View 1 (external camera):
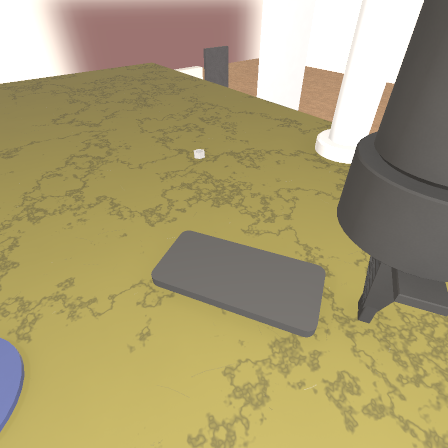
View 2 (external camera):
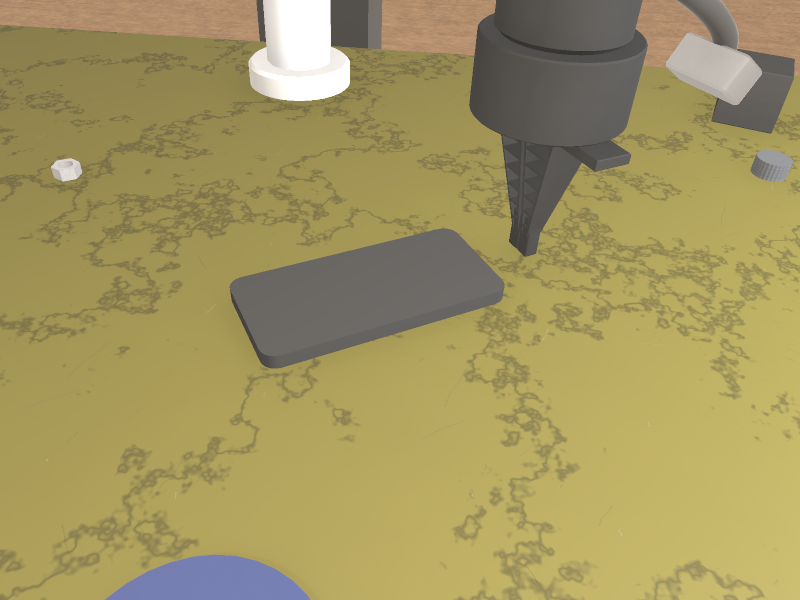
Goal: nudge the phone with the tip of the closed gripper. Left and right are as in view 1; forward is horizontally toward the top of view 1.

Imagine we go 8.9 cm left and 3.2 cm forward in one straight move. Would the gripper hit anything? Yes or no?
Yes
